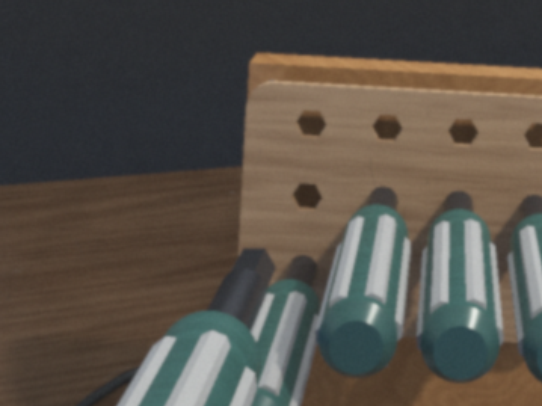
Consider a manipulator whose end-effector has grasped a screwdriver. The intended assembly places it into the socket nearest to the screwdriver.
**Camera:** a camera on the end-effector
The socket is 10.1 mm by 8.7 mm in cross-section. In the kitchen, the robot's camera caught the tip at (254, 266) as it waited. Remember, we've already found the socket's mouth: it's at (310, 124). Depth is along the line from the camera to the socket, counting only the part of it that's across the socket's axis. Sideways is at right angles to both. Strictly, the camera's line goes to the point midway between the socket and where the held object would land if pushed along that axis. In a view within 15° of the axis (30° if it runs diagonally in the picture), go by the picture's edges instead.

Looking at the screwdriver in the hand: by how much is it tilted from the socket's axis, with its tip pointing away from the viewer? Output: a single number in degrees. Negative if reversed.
+1
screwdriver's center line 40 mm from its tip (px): (196, 387)
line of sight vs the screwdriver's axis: 30 degrees
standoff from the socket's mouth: 8.20 cm
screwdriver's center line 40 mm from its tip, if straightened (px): (198, 393)
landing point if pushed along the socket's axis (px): (316, 124)
